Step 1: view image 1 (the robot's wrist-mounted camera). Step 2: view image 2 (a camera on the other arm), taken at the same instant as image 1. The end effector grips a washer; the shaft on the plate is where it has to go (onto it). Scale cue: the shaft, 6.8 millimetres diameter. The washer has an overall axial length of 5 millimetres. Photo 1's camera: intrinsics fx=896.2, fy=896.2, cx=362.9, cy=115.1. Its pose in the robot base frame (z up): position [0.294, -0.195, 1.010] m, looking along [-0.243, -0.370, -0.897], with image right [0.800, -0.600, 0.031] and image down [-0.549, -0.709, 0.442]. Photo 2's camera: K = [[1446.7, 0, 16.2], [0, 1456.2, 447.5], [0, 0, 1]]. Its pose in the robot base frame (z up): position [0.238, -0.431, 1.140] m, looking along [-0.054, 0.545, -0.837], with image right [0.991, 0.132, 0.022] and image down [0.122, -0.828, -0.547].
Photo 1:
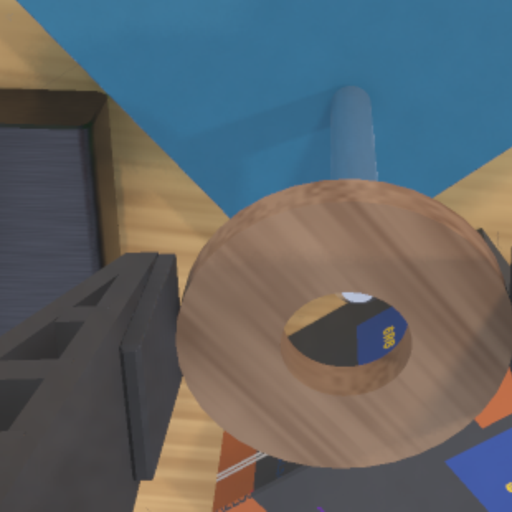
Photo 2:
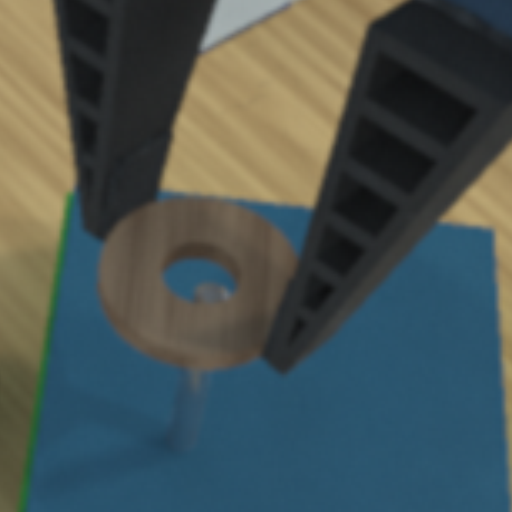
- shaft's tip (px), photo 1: [358, 287]
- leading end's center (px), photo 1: [345, 318]
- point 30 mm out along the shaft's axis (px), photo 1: [367, 493]
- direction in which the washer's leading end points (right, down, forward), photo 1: [-0.04, -0.44, 0.90]
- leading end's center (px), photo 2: [197, 289]
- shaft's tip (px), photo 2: [212, 292]
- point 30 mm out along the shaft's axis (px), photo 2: [235, 183]
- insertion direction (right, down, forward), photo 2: [-0.02, 0.55, 0.84]
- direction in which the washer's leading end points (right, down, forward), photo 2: [-0.03, 0.54, 0.84]
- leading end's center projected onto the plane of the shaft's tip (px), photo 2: [196, 296]
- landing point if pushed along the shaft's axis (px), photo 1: [345, 306]
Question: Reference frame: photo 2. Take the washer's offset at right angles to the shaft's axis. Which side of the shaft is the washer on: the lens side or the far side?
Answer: the lens side
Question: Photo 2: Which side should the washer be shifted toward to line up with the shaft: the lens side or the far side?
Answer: the far side
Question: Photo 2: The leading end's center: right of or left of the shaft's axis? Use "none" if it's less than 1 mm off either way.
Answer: left
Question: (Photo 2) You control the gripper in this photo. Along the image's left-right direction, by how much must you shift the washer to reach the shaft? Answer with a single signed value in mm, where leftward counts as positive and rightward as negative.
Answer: -2.8 mm
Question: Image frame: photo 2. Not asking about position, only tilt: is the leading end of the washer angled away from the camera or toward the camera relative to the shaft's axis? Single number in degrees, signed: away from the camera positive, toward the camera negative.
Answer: 0
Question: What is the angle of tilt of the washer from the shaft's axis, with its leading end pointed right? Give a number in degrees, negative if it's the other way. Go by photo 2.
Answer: 0
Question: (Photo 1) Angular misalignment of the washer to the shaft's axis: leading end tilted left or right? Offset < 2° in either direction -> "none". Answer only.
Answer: none
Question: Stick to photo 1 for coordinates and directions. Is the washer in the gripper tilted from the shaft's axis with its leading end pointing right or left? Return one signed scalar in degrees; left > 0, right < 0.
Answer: 0
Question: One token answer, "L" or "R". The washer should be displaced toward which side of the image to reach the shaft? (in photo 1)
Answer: R
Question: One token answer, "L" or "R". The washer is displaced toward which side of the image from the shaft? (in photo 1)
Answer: L
